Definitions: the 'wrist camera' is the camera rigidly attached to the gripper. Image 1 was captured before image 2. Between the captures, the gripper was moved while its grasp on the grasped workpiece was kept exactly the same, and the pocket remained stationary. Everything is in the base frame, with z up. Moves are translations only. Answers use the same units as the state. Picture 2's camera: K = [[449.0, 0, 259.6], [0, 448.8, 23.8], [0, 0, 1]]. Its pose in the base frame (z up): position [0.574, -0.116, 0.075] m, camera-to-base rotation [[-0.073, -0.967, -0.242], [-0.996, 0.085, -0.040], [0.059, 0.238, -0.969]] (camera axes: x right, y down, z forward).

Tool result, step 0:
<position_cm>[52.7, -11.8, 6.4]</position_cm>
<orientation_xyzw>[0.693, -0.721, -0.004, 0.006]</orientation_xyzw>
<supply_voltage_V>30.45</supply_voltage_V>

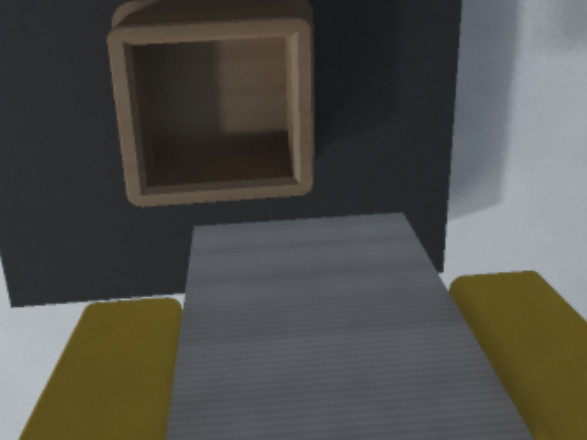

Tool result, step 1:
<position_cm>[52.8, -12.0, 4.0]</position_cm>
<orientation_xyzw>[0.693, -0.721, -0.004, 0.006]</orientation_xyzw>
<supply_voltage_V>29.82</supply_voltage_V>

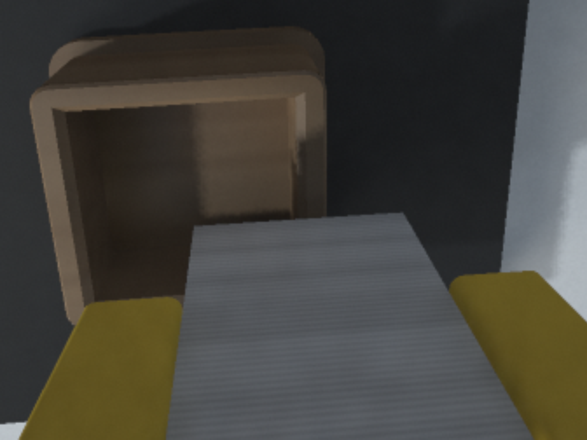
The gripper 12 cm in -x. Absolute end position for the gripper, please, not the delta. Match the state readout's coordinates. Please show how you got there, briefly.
Now at [52.8, -12.0, 4.0]
Move by [-12.0, 0.0, 0.0]
x: 52.8 - 12.0 = 40.8
y: -12.0 + 0.0 = -12.0
z: 4.0 + 0.0 = 4.0
Final answer: [40.8, -12.0, 4.0]
